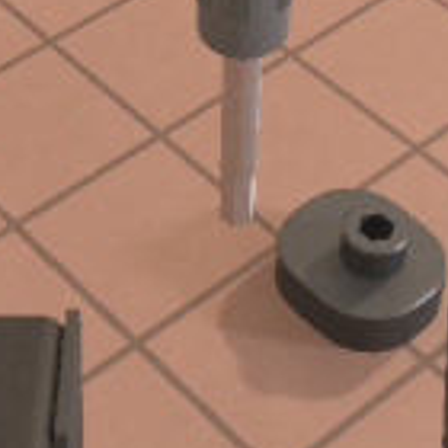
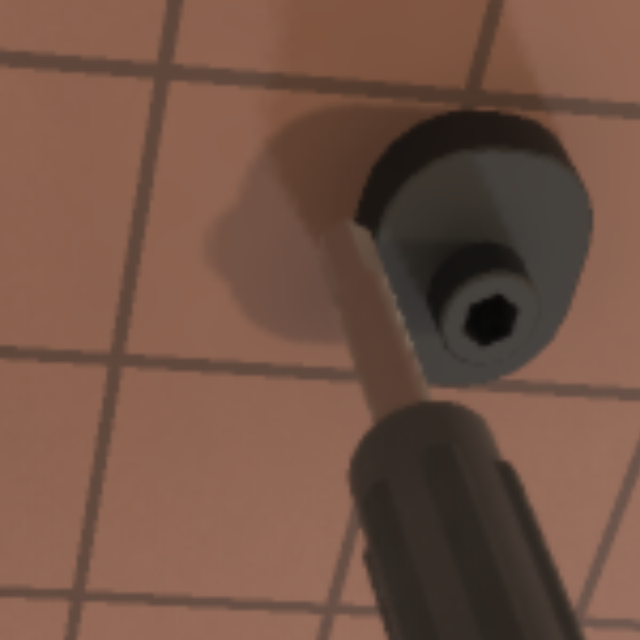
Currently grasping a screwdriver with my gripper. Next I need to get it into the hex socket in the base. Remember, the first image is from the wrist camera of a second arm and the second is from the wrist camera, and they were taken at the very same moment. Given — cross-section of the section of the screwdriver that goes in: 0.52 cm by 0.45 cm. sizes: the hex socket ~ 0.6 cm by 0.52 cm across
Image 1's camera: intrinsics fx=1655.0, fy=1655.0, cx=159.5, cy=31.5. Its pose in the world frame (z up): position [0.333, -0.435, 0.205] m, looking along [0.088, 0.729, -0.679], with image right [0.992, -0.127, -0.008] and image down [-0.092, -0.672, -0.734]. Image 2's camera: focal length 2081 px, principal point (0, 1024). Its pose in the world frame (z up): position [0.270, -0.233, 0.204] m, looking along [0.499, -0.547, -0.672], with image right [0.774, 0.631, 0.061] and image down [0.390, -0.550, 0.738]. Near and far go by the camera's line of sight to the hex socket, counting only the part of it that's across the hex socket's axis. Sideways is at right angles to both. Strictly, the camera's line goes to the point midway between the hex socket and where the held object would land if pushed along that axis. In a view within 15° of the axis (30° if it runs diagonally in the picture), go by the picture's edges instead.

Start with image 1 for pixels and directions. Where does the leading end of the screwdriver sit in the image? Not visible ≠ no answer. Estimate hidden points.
(236, 215)
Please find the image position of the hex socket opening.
(376, 227)
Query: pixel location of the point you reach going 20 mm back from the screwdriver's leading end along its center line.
(239, 119)
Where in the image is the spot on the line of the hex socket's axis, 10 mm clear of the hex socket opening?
(381, 182)
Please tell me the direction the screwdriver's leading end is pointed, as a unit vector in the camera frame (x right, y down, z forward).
[0.01, 0.73, 0.68]
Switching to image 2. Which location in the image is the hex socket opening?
(490, 320)
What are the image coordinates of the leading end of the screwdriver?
(343, 243)
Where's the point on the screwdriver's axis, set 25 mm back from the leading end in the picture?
(393, 386)
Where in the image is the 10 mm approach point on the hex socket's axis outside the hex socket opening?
(513, 373)
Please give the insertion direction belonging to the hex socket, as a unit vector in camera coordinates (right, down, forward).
[-0.06, -0.74, 0.67]
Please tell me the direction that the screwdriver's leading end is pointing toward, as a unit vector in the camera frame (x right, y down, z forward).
[-0.06, -0.74, 0.67]
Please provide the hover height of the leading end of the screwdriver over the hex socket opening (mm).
7.7
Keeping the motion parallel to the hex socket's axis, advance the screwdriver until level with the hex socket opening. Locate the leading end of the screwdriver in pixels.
(329, 204)
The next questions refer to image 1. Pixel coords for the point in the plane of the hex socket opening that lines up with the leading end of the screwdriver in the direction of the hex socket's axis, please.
(235, 249)
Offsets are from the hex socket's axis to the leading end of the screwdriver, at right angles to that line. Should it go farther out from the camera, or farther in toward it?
Farther out from the camera, 6.9 mm.
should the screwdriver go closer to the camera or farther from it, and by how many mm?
farther from the camera, 6.9 mm
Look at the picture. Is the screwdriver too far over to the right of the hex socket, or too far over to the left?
left
